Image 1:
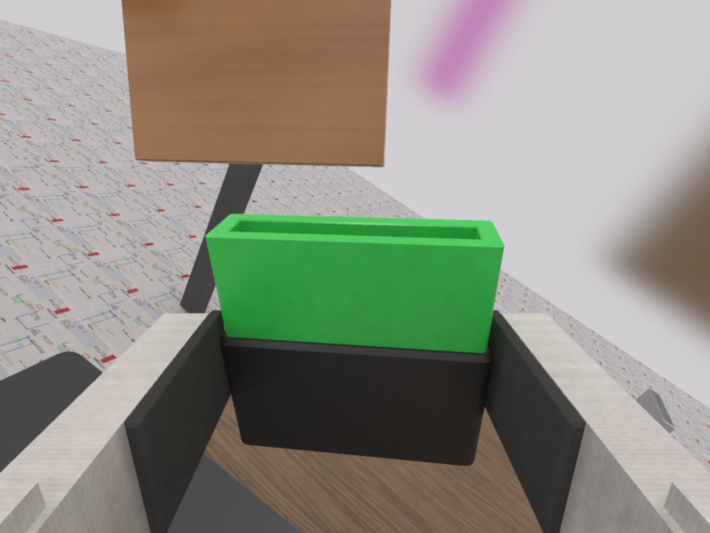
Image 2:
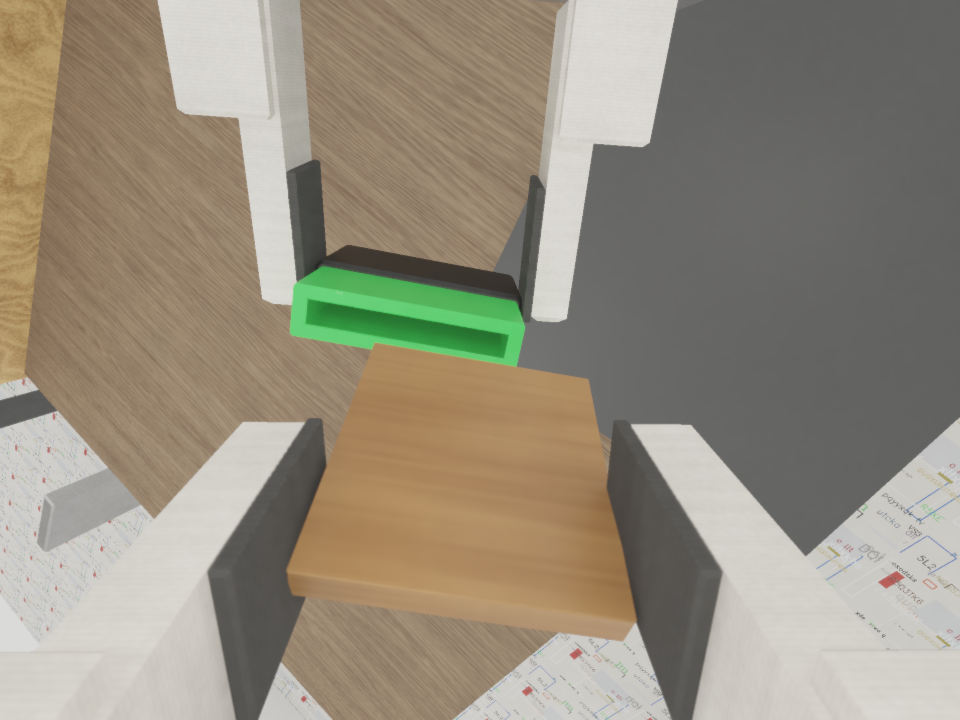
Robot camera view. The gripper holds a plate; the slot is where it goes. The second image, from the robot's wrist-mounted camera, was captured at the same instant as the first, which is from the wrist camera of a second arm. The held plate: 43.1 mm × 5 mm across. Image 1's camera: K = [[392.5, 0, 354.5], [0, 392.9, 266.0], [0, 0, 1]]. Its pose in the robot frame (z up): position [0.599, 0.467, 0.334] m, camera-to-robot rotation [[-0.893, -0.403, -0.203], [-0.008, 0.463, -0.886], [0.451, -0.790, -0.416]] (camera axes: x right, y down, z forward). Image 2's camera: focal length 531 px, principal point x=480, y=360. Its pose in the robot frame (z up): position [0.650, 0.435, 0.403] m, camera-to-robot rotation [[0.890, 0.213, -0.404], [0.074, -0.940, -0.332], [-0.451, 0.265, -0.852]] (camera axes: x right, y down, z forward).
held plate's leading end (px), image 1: x=260, y=163
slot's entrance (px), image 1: x=352, y=228
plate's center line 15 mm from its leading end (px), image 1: x=258, y=70
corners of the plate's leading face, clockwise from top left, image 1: x=135, y=160, x=383, y=166, x=384, y=167, x=152, y=161
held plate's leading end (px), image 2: x=480, y=370
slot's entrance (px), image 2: x=407, y=329
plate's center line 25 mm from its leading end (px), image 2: x=473, y=460
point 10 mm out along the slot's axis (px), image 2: x=402, y=343
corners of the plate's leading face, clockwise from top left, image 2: x=374, y=341, x=588, y=378, x=581, y=397, x=373, y=362
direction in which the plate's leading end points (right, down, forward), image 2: [0.05, -0.57, 0.82]
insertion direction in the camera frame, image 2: [-0.02, -0.33, 0.94]
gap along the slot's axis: 10.6 mm
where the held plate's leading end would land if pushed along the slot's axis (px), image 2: x=479, y=353
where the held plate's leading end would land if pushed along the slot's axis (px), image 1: x=267, y=221

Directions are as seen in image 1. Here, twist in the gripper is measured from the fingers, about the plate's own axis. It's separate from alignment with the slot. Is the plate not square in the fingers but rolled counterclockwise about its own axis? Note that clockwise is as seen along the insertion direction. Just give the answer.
no

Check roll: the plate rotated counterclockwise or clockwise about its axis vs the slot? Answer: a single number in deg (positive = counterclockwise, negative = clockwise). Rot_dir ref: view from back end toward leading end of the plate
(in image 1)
0.5

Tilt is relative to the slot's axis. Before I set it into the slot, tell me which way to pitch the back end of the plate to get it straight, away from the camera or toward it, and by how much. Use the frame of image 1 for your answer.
Toward the camera by 15.1°

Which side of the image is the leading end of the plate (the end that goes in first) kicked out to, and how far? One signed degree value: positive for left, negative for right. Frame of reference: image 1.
4.6°

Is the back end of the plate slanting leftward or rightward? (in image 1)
It slants rightward.

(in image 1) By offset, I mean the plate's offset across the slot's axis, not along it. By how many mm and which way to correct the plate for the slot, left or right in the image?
15.2 mm right

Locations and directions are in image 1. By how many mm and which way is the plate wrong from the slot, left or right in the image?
15.2 mm left

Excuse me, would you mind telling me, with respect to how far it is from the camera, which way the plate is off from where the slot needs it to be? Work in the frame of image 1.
Too far from the camera

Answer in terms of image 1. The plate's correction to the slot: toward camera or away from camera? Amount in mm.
Toward camera, 6.5 mm.
